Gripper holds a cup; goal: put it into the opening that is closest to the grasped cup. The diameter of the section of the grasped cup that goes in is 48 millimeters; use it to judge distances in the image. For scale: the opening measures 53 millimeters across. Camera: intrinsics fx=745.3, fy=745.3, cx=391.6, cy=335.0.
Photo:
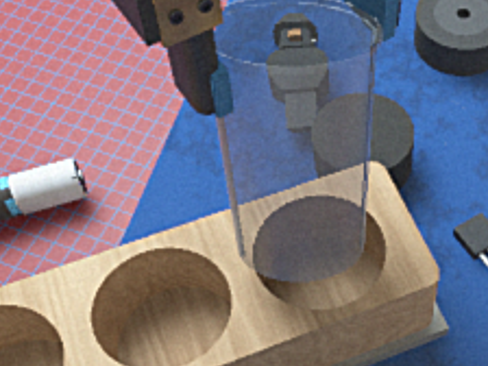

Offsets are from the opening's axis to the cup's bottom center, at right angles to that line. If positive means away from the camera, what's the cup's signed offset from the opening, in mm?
-3 mm
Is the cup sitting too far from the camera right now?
No
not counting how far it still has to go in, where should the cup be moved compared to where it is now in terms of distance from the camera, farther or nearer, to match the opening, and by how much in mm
farther, 3 mm
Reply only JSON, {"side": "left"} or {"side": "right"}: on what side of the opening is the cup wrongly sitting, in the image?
{"side": "left"}
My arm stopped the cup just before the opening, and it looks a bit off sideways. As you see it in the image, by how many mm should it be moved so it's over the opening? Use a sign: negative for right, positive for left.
-7 mm
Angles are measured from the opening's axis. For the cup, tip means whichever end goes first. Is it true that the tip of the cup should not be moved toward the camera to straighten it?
Yes
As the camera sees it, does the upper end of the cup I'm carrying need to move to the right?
No
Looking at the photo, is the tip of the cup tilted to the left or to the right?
To the left.
